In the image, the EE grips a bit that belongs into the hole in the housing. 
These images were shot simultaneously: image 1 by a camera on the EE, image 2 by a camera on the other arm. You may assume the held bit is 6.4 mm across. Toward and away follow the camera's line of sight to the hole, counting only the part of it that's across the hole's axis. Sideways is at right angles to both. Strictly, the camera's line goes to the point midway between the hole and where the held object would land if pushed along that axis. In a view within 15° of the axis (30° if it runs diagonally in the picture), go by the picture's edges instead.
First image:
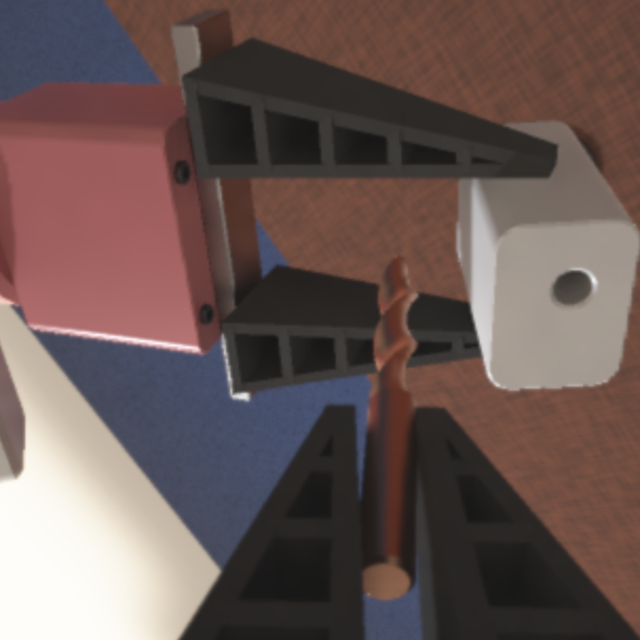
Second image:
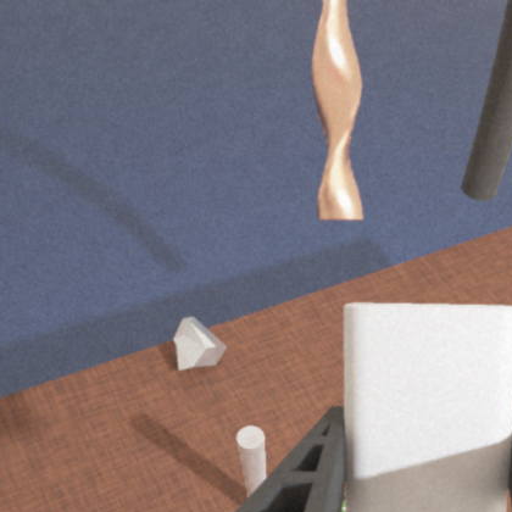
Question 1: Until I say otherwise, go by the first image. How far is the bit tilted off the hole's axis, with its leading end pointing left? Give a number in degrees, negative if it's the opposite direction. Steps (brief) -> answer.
Leading end at (399, 273)
50 mm back along its center line: (390, 454)
If it were straight, that would be at (419, 455)
The difference has a component of 26.9 px left
At about 8.26 px/mm, that's 26.9 / 8.26 = 3.3 mm
Its back end leans asin(3.3 / 50) = 4° that way, so its leading end points right
Answer: -4
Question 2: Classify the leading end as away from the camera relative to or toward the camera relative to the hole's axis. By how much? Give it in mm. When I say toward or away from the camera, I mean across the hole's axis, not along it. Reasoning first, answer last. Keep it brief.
The first image: leading end at (399, 273), hole at (573, 289)
The second image: leading end at (340, 219), hole at (409, 304)
Let g be the gap along the axis, d the offset away from the first image's camera, and s the offset to the right in the first image
s ≈ -27.3 mm
In the first image it looks -15.0 mm out along the axis: 0.5 g + 0.85 d + 0.14 s = -15.0
In the second image it looks 11.4 mm out along the axis: 1.0 g + 0.01 s = 11.4
Solving: g = 11.7 mm, d = -20.0 mm
Answer: Toward, 20.0 mm
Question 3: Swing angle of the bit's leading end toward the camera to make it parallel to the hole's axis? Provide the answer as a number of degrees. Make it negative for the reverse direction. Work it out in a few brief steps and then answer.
If it were straight, the bit would be seen about 26° from end-on
It's seen about 25° from end-on
Its back end leans 26 - 25 = 1° toward the camera, so its leading end points away from the camera
Answer: 1
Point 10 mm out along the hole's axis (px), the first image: (585, 315)
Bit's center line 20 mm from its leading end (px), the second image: (336, 47)
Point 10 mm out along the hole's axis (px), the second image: (410, 253)
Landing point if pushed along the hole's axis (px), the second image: (341, 305)
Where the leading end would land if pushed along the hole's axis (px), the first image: (395, 244)
